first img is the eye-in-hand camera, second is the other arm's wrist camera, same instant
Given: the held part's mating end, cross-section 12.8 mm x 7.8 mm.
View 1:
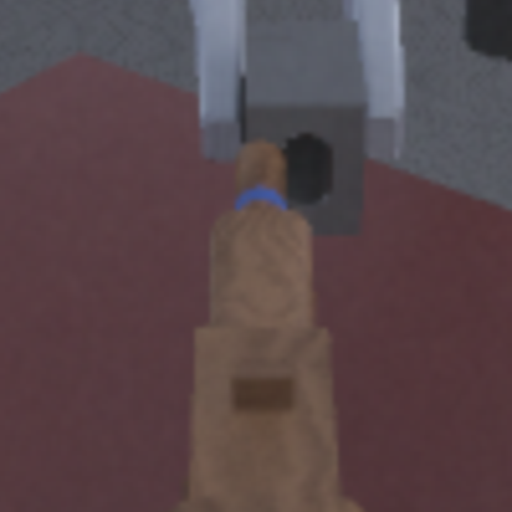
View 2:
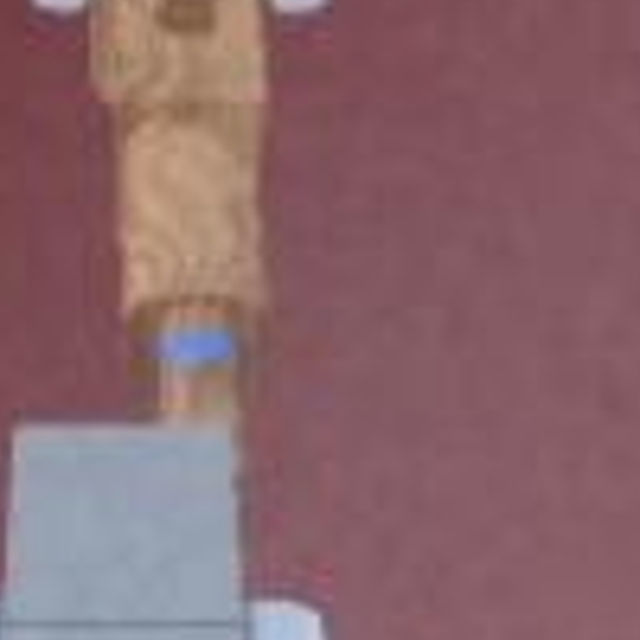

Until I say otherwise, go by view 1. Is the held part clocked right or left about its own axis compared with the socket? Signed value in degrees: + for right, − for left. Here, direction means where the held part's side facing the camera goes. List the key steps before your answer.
Across its tip, its midline runs from (236, 175) to (282, 174)
Matched to the socket, that would run from (236, 175) to (282, 174)
So it's rolled about 0°
=> 0

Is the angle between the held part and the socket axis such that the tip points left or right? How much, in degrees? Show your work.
Tip at (259, 174)
50 mm back along its center line: (262, 377)
If it were straight, that would be at (262, 377)
The difference has a component of 0.0 px right
At about 7.4 px/mm, that's 0.0 / 7.4 = 0.0 mm
Its tail end leans asin(0.0 / 50) = 0° that way
=> 0°

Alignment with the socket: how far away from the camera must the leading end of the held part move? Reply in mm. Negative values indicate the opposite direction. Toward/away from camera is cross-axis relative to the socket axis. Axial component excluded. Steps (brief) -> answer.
View 1: tip at (259, 174), socket at (305, 172)
View 2: tip at (201, 503), socket at (122, 518)
Let g be the gap along the axis, d the offset away from view 1's camera, and s the offset to the right in view 1
s ≈ -7.4 mm
In view 1 it looks -0.2 mm out along the axis: 0.53 g + 0.85 d + 0.03 s = -0.2
In view 2 it looks 1.5 mm out along the axis: 0.74 g - 0.67 d + 0.02 s = 1.5
Solving: g = 1.4 mm, d = -0.9 mm
=> 0.9
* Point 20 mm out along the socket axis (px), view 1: (309, 244)
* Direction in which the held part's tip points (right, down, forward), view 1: [-0.01, -0.73, 0.69]
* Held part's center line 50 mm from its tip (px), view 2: (187, 184)
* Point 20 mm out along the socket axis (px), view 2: (123, 374)
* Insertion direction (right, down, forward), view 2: [0.00, 0.74, -0.68]
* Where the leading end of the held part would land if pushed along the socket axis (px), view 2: (201, 513)
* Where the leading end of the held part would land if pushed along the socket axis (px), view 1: (259, 170)

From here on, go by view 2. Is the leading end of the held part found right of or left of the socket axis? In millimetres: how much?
Right, 7.4 mm

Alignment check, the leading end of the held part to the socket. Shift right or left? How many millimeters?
Left, 7.4 mm
